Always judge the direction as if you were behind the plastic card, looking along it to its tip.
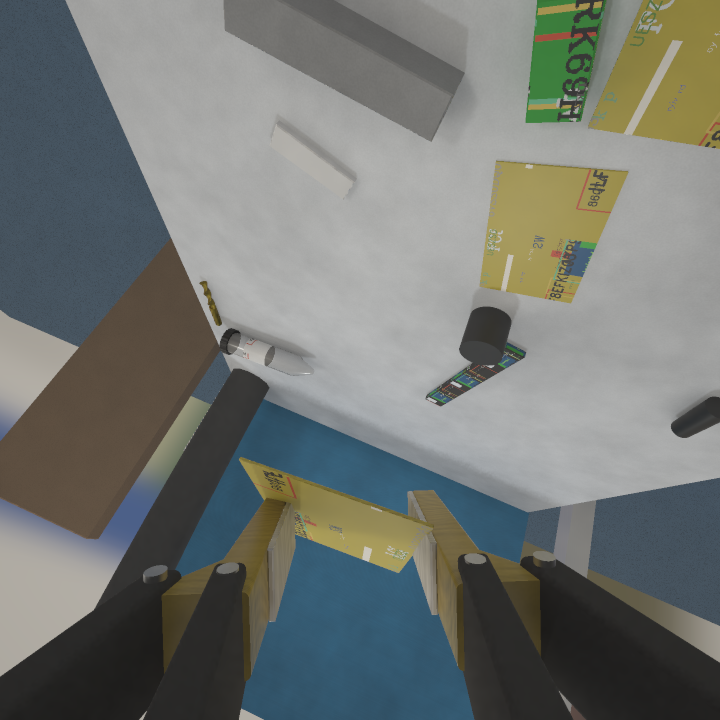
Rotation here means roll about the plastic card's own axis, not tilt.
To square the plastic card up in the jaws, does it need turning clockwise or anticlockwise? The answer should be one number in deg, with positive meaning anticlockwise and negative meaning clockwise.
+21
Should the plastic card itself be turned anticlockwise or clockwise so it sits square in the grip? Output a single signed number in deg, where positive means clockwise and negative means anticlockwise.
-21
